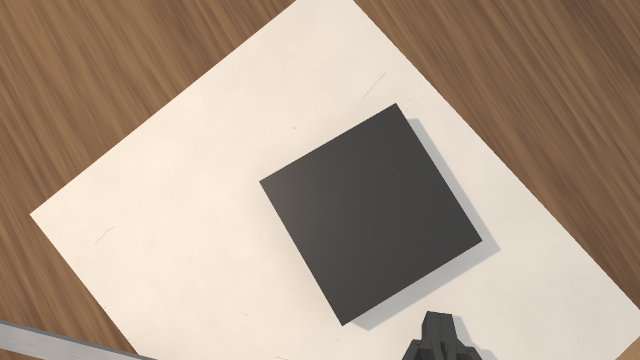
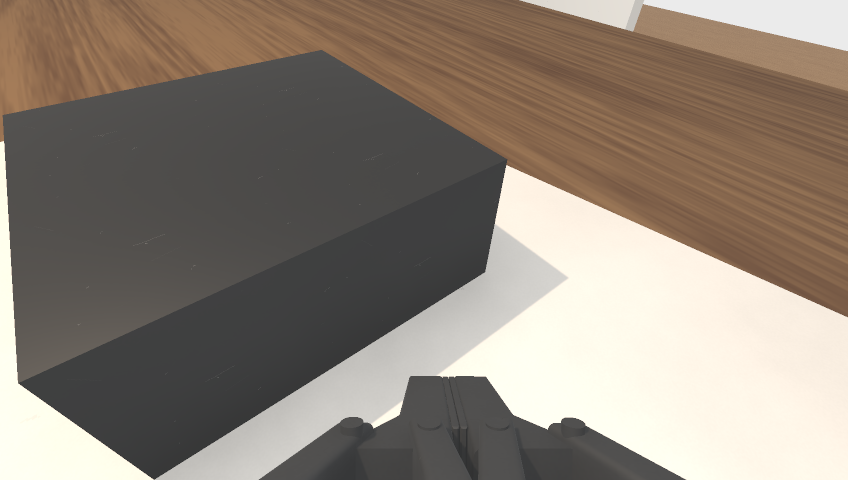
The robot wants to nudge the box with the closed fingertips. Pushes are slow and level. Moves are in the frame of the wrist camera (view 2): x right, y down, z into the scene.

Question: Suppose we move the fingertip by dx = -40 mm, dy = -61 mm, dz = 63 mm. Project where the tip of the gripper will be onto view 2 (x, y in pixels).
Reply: (347, 214)

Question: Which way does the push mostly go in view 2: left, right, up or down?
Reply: up

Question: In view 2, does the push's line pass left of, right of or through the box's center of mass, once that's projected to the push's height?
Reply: Right of it

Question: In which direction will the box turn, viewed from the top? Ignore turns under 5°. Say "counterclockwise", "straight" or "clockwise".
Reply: counterclockwise

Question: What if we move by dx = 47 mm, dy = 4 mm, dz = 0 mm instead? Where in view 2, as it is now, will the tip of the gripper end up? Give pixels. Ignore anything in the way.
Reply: (615, 430)
